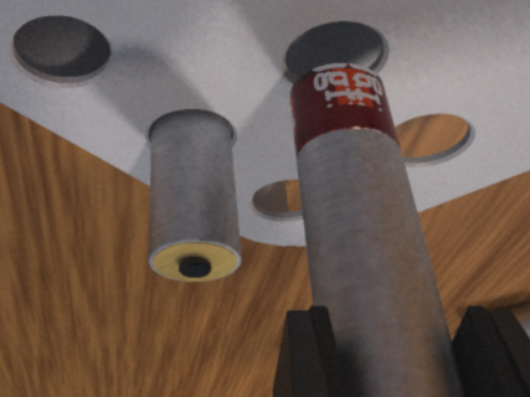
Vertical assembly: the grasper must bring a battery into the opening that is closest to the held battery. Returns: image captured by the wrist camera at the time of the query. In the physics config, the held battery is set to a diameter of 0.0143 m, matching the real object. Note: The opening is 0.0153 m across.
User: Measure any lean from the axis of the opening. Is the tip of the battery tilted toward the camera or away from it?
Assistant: away
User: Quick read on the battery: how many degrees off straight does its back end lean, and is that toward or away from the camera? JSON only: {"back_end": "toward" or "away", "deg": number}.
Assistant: {"back_end": "toward", "deg": 2}
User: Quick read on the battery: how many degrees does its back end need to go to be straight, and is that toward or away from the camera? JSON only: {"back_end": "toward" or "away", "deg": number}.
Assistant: {"back_end": "away", "deg": 2}
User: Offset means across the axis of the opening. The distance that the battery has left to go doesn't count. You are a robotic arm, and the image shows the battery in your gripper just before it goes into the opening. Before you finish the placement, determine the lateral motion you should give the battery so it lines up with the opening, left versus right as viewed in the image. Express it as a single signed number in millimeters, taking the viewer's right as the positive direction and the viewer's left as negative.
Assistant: +1.1 mm
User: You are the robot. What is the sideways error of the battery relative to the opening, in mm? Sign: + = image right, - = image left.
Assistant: -1.1 mm
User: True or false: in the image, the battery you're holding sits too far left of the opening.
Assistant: True
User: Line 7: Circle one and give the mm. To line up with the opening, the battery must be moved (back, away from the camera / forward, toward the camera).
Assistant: Forward, toward the camera, 3.0 mm
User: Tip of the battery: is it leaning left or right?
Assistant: Right.
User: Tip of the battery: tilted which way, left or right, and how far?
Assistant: 3° to the right
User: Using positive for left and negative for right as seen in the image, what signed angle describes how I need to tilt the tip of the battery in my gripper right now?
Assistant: 3°
